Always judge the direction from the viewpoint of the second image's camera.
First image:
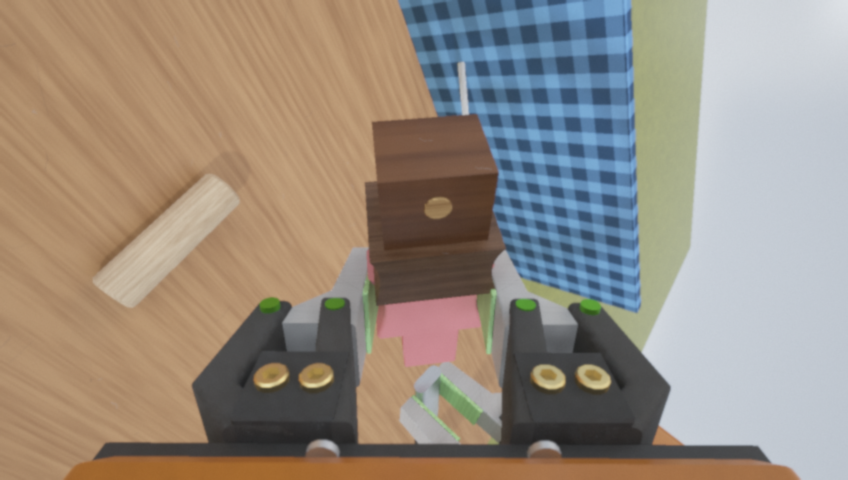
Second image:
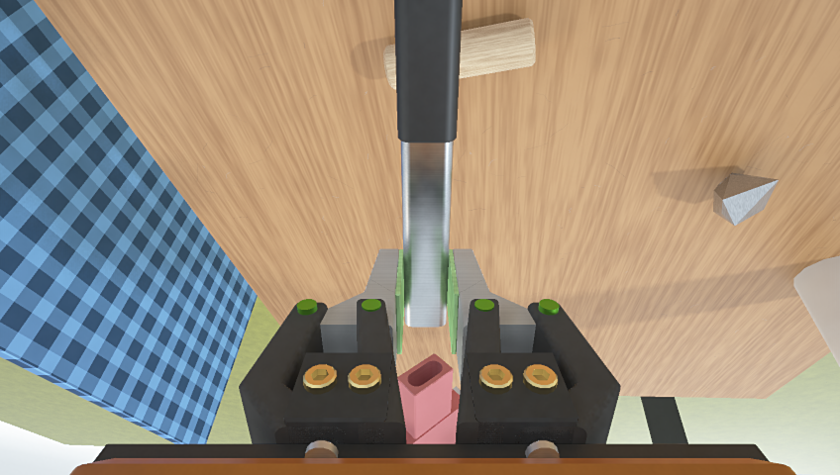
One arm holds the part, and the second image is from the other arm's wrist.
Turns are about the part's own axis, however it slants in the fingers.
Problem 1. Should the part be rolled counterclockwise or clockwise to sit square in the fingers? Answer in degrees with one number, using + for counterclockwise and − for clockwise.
+8

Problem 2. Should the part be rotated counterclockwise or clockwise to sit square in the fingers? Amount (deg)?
counterclockwise, 8°
